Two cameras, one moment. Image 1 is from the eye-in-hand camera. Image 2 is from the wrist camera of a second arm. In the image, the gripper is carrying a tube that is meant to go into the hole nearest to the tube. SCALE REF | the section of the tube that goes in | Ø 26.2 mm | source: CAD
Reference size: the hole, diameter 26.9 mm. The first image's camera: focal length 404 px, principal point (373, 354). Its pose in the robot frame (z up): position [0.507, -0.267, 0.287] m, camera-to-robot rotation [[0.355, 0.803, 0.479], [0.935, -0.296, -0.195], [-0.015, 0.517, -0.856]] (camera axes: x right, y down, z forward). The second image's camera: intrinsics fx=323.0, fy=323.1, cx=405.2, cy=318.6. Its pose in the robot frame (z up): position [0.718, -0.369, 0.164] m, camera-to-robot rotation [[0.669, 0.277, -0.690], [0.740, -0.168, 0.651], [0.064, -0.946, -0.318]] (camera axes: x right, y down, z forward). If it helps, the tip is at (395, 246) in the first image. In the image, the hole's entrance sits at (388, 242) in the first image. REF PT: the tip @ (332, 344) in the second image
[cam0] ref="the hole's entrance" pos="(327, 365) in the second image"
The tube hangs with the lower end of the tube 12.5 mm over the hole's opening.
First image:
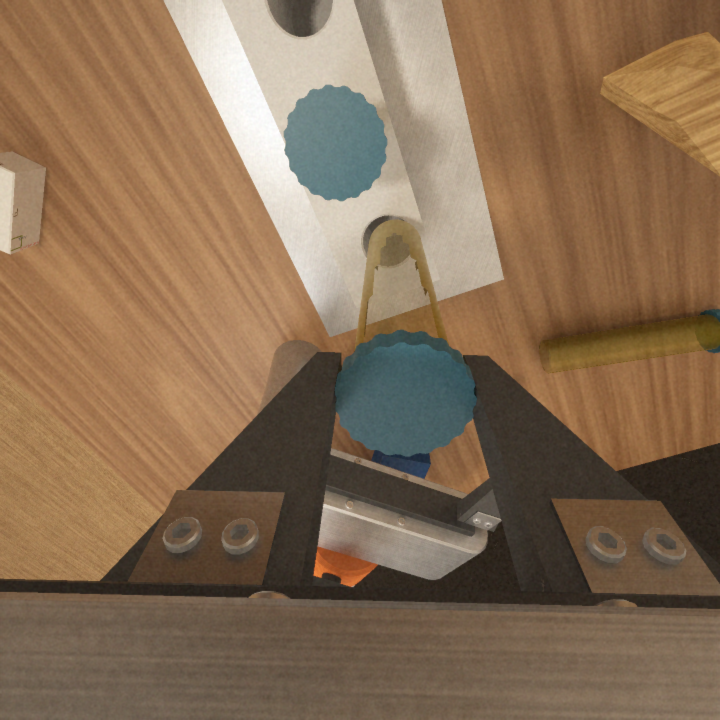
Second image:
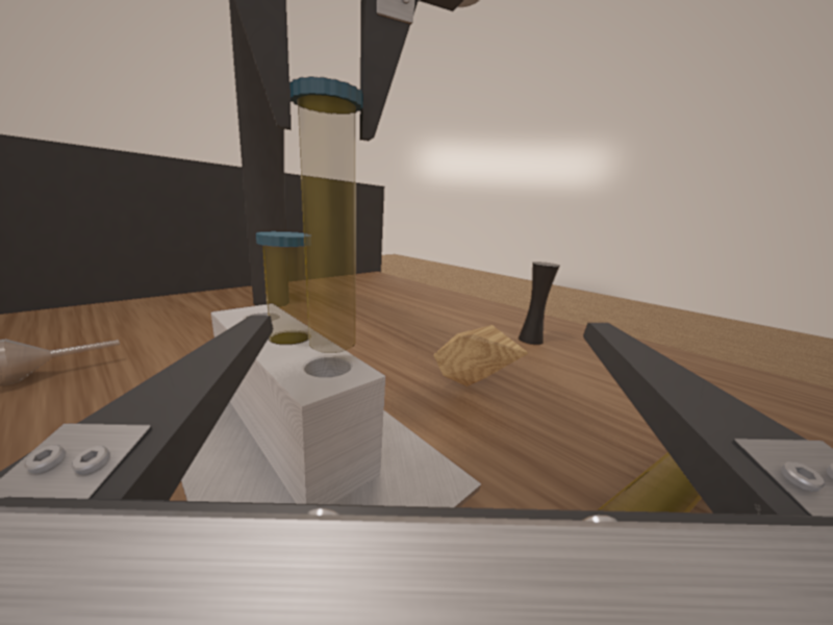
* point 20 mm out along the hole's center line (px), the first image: (389, 253)
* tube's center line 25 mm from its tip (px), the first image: (396, 262)
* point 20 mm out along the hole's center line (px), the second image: (327, 333)
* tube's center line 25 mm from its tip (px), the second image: (331, 303)
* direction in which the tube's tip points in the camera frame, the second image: [-0.05, 0.95, 0.32]
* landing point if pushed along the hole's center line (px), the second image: (332, 363)
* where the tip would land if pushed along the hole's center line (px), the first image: (394, 239)
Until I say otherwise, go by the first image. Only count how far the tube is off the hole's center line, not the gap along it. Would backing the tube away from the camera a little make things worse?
No
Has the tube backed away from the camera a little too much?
No
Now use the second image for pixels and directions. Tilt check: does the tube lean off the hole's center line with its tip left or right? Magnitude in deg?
1° right
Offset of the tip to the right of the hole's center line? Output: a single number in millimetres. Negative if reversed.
2.8
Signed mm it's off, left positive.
-2.8 mm
